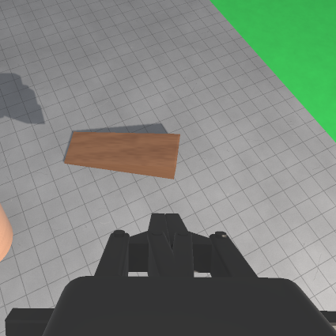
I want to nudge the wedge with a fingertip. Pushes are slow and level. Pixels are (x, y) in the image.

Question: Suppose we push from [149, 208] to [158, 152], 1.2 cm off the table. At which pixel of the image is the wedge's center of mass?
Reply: [136, 153]

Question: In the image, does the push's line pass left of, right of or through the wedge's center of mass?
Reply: Right of it

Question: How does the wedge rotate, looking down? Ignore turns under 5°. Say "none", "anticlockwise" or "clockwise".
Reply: anticlockwise
